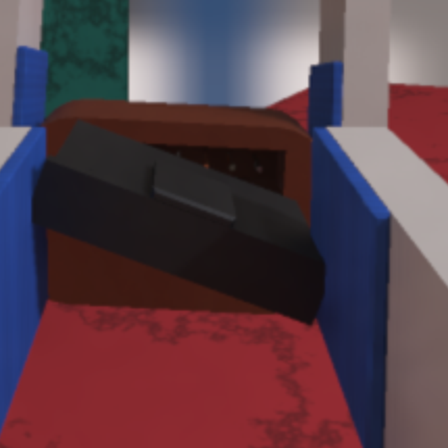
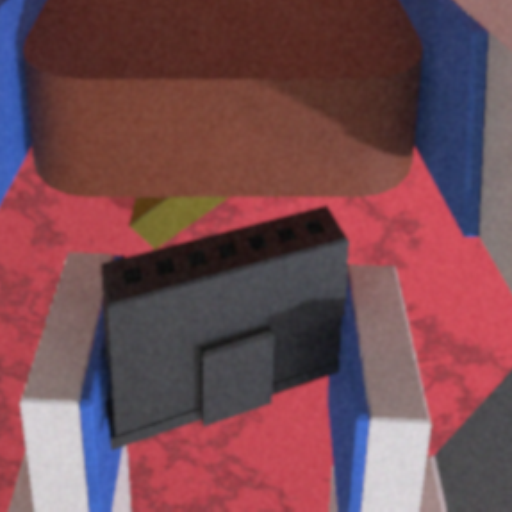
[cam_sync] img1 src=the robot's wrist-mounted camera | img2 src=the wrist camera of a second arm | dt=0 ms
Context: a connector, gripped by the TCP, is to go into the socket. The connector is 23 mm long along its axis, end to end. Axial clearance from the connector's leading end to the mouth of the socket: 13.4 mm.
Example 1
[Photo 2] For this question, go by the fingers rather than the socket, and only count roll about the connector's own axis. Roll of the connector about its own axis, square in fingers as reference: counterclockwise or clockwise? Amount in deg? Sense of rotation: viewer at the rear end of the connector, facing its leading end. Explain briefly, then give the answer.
Across its leading end, its midline runs from [104, 283] to [338, 220]
Square in the fingers, that would run from [105, 245] to [351, 255]
So it's rolled about 21° clockwise
Answer: 21° clockwise

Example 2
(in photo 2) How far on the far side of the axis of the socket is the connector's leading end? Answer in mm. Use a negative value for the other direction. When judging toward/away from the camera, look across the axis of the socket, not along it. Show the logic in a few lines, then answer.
Photo 2: leading end at [227, 250], socket at [229, 155]
Photo 1: leading end at [179, 181], socket at [179, 167]
Let g be the gap along the axis, d the offset away from photo 2's camera, and s the offset to the right in photo 2
s ≈ -0.2 mm
In photo 2 it looks 11.5 mm out along the axis: 0.78 g - 0.63 d = 11.5
In photo 1 it looks 1.9 mm out along the axis: 0.26 g + 0.96 d + 0.05 s = 1.9
Solving: g = 13.4 mm, d = -1.6 mm
Answer: -1.6

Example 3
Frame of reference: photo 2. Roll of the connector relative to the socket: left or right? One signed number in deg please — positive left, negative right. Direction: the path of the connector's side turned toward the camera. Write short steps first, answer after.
Across its leading end, its midline runs from [104, 283] to [338, 220]
Matched to the socket, that would run from [104, 250] to [350, 250]
So it's rolled about 18° right
Answer: -18

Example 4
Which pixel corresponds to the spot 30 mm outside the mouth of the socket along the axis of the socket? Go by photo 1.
[180, 235]

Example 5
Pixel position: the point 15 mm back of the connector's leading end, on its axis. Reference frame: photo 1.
[179, 217]

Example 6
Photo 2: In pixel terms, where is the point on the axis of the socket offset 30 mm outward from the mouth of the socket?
[228, 334]

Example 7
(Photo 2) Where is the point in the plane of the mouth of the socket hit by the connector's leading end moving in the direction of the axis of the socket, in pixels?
[227, 164]

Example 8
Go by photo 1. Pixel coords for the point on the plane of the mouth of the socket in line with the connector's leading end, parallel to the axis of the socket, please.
[178, 157]

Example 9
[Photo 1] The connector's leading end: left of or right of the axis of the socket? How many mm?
0.2 mm left
